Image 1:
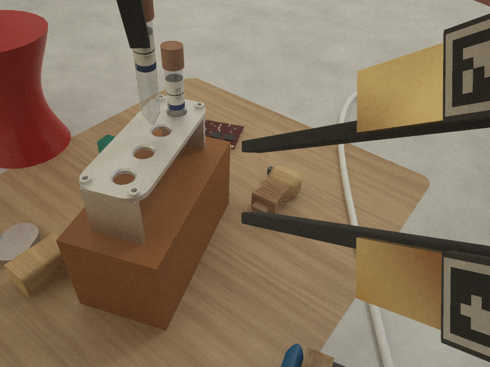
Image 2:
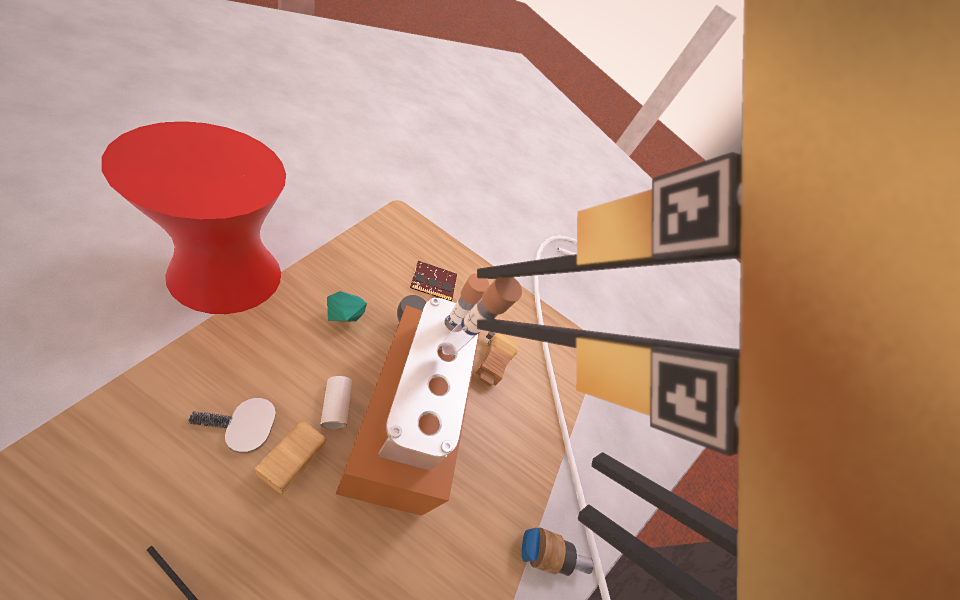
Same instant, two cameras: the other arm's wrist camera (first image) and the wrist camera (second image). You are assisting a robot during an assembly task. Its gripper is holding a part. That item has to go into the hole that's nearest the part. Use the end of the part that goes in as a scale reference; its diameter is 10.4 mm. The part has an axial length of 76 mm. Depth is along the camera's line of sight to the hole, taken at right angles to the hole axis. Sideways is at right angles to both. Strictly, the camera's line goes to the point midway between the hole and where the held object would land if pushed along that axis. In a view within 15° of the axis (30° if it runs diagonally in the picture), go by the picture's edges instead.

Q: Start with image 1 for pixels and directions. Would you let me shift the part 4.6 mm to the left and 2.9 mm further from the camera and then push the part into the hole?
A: Not yet. That move goes the wrong way. Tilt the part's upper end 8° further from the camera, pivoting on its lower end. Shift the part 4.6 mm to the right and 2.9 mm further from the camera. Then guide it straight in.

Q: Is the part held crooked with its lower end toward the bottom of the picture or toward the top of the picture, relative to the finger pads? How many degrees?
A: Down, 28°
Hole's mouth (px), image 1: (161, 130)
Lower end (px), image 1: (152, 123)
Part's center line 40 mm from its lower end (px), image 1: (145, 62)
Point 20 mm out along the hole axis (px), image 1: (158, 99)
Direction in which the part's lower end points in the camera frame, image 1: [-0.08, 0.65, 0.75]
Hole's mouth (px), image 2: (447, 352)
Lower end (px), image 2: (444, 352)
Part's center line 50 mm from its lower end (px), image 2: (481, 314)
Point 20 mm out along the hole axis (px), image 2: (458, 335)
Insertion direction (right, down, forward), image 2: [-0.37, 0.57, 0.73]
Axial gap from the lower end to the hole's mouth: 6.8 mm
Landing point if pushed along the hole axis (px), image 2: (441, 357)
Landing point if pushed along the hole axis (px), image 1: (153, 133)

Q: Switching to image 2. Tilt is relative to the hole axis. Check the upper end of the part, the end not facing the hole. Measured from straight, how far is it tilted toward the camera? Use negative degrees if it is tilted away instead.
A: 5°

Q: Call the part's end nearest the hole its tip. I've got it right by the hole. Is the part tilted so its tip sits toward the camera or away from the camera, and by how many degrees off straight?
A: Tip away from the camera, 5°

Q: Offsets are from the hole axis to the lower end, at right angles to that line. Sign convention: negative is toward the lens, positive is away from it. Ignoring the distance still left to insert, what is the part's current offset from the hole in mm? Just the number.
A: -5.4
